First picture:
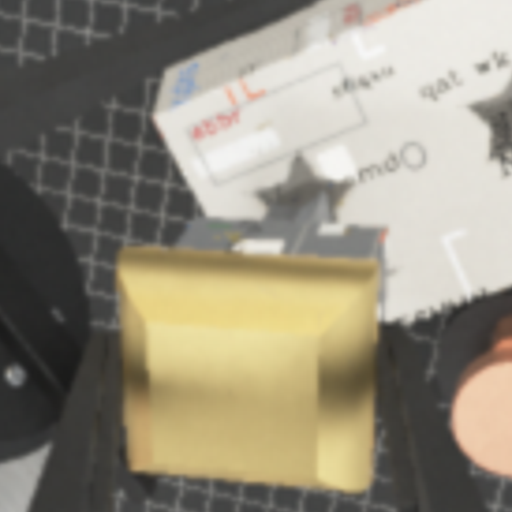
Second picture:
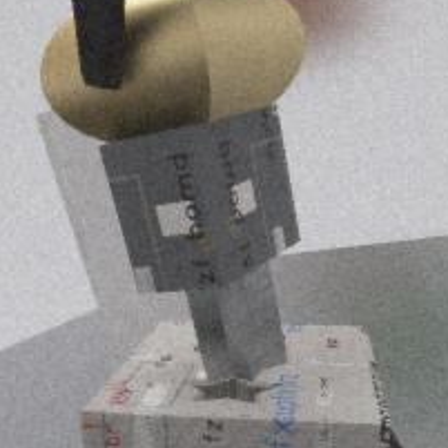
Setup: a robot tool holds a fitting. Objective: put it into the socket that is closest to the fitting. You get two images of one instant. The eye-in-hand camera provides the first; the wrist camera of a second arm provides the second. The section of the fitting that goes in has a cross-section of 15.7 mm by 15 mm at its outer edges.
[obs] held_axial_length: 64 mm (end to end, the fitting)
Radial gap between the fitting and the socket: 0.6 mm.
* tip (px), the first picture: [310, 231]
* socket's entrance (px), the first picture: [304, 205]
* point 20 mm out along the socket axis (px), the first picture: [303, 264]
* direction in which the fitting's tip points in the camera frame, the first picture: [0.20, -0.39, 0.90]
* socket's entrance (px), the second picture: [230, 388]
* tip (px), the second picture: [246, 368]
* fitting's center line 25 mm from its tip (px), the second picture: [218, 239]
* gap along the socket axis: 4.1 mm
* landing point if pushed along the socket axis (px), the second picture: [246, 389]
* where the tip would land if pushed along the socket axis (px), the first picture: [310, 220]
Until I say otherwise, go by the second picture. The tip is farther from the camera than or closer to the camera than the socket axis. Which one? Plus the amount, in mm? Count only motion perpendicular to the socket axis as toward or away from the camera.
0.6 mm closer
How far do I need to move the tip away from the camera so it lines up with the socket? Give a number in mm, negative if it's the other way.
0.6
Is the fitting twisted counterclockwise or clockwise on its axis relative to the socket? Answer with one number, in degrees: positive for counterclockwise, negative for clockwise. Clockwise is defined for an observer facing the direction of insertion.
-23.9
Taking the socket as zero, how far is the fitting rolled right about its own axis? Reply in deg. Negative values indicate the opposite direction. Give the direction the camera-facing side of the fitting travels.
-23.9
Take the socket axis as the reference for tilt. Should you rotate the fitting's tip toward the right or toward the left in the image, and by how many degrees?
Toward the left, 12.3°
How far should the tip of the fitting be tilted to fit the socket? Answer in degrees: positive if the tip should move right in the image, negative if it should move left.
-12.3°
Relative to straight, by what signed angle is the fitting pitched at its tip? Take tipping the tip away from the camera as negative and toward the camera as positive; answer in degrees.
-2.7°
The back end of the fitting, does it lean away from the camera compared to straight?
No
